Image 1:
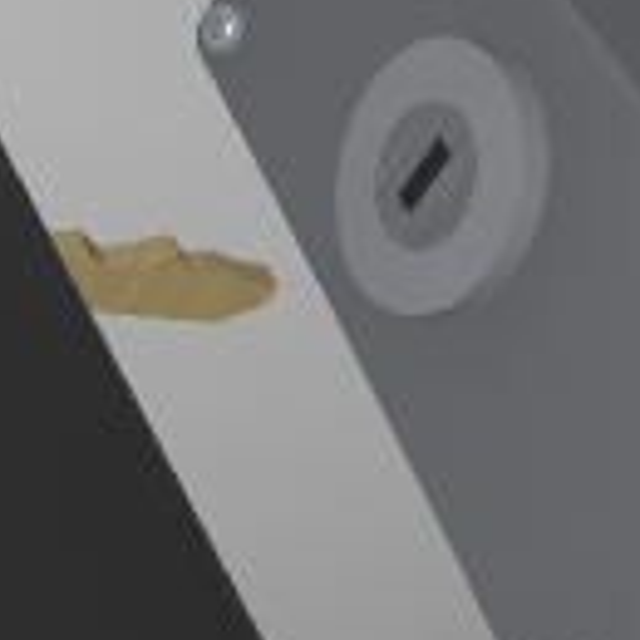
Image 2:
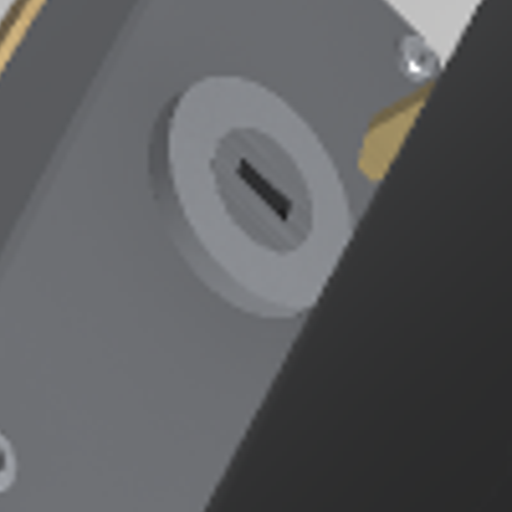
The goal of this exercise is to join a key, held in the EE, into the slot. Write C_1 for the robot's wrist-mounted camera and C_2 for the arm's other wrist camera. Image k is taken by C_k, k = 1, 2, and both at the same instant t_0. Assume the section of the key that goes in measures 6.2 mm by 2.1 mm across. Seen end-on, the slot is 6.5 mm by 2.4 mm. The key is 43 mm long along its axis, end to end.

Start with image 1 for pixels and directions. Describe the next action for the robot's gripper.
Shift the key 9 mm up in the image and 7 mm farther from the camera. Then guide it straight in.
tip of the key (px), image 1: [267, 285]
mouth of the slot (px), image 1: [424, 175]
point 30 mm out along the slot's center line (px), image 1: [112, 133]
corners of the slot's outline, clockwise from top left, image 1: [439, 135], [452, 155], [409, 214], [397, 194]
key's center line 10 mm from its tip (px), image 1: [150, 274]
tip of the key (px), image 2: [368, 165]
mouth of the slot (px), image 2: [263, 189]
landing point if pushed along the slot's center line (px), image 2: [207, 254]
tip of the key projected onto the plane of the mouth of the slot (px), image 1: [464, 299]
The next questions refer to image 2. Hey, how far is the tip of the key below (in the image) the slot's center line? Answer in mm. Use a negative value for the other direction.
3
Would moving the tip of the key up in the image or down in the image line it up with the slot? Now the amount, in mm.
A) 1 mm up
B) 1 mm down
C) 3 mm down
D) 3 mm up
D
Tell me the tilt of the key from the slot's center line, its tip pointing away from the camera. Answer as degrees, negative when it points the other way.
0
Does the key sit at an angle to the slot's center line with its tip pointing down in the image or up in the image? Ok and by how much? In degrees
0°
